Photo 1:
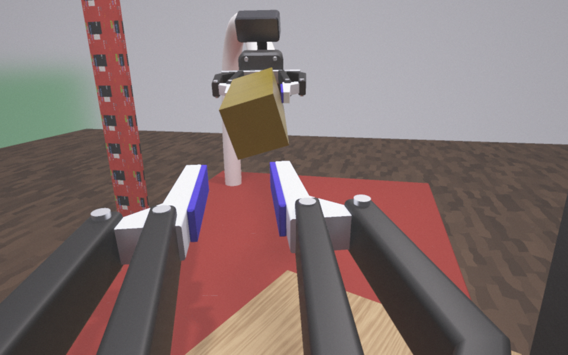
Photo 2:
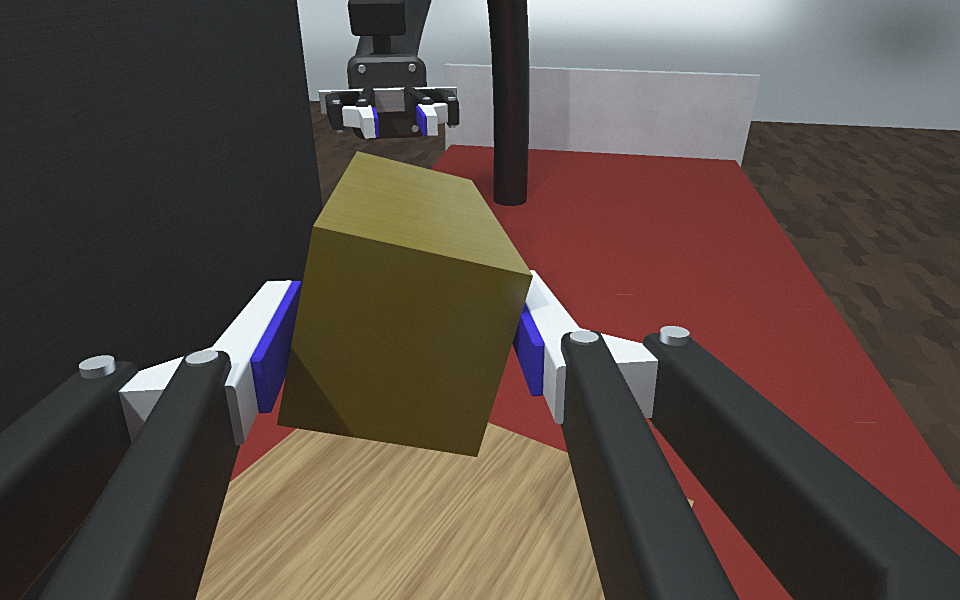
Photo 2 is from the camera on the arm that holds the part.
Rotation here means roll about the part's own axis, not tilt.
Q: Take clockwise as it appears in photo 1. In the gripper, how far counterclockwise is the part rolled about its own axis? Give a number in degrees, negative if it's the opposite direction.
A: +16
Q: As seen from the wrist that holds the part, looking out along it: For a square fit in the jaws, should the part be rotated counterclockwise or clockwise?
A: counterclockwise
